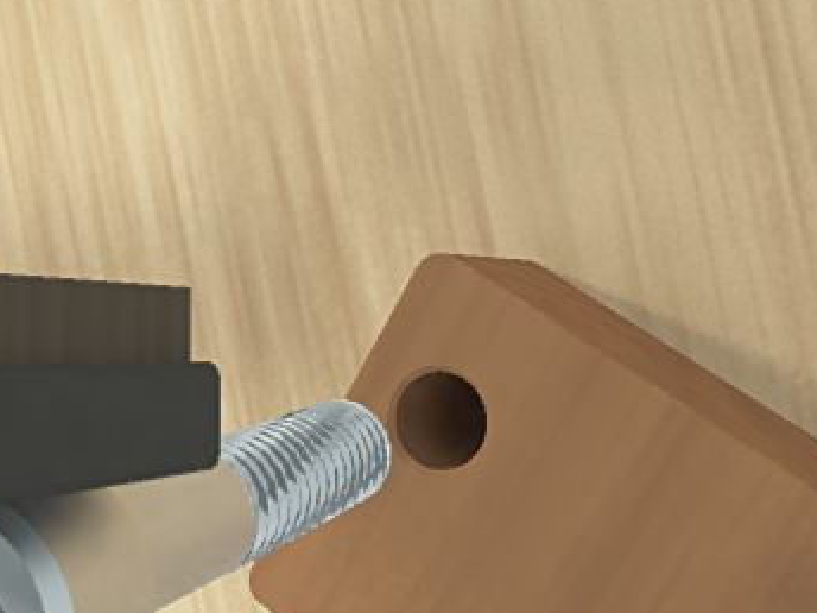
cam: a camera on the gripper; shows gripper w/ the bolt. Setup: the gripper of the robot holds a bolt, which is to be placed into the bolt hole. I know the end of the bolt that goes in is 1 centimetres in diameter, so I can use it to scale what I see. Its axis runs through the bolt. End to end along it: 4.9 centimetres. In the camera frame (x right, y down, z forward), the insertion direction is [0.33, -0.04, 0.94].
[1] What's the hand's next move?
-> Tilt the bolt's tail end 5 degrees up in the image, pivoting on its leading end. Move the bolt 0.6 mm up in the image and 2.3 mm away from the camera. Then guide it straight in.
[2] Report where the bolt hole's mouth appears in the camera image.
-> [438, 421]
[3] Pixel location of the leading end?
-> [344, 450]
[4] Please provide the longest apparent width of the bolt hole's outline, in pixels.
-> 100 px
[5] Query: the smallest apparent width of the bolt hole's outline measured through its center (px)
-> 92 px
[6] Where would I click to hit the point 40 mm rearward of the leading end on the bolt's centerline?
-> [54, 577]
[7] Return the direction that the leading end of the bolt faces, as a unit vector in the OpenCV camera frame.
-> [0.33, -0.12, 0.93]
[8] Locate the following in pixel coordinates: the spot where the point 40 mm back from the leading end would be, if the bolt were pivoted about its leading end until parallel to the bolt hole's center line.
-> [54, 524]
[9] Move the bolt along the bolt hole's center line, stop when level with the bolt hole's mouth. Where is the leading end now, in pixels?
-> [458, 421]
